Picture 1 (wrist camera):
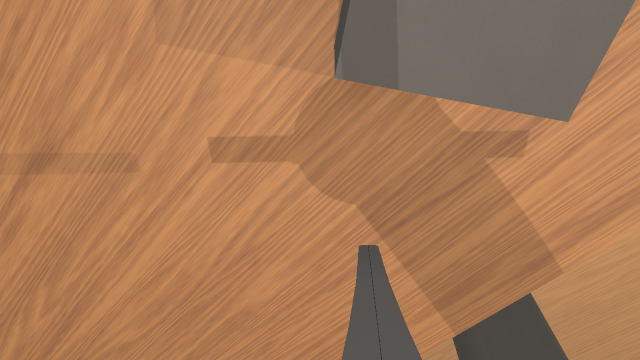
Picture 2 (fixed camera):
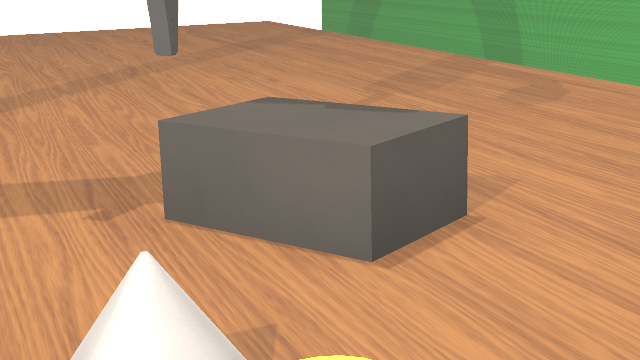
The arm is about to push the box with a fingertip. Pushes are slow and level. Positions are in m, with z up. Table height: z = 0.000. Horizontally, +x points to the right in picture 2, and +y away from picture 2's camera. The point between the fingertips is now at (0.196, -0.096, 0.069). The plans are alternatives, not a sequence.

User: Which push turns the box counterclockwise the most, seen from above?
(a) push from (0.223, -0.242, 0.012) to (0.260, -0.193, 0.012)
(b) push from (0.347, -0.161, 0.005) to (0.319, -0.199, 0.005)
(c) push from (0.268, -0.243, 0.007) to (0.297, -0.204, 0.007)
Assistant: (c)

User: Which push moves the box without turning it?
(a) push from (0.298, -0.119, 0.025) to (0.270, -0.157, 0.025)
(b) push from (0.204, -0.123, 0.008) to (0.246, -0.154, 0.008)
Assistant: (b)

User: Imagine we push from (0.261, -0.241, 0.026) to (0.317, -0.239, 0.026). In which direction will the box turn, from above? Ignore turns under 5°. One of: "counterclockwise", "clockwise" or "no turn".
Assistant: counterclockwise

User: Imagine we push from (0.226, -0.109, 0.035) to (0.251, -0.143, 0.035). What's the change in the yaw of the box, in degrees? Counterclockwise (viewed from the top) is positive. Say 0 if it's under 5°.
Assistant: 0

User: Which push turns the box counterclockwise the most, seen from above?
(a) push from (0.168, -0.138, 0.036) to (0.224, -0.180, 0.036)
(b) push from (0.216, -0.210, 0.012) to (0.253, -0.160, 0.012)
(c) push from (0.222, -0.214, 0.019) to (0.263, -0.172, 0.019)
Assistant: (a)
